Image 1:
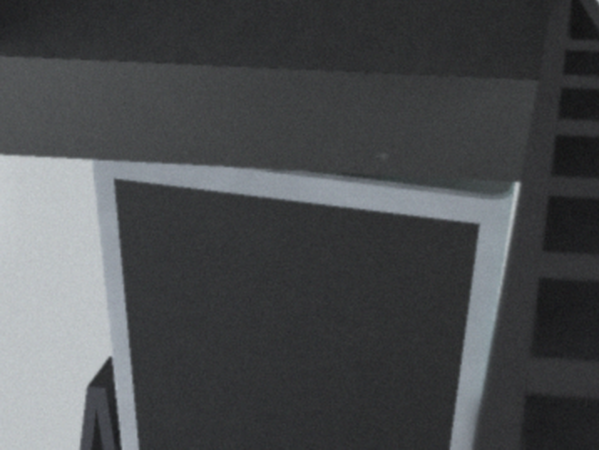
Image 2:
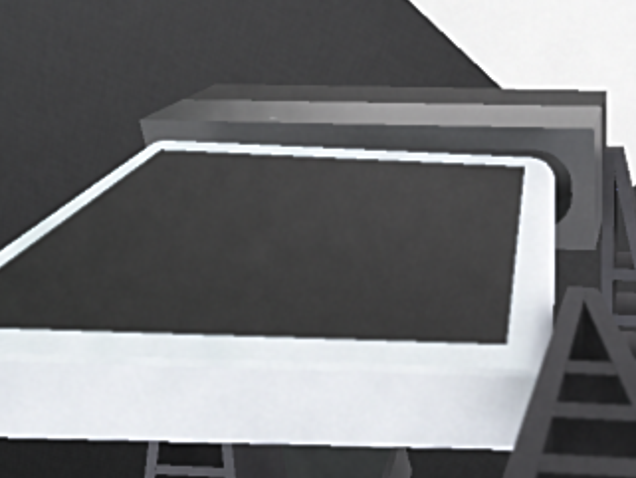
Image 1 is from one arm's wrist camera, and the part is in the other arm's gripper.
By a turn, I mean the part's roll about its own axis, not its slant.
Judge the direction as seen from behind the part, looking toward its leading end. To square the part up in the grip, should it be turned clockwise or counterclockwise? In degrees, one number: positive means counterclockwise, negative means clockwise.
2.4
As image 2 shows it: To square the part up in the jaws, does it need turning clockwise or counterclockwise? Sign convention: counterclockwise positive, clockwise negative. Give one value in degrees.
2.4
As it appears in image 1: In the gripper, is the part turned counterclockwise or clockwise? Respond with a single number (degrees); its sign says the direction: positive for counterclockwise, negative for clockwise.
2.4
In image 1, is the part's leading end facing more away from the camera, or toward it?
Toward
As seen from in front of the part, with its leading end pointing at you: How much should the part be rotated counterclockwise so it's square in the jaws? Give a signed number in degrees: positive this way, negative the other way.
-2.4
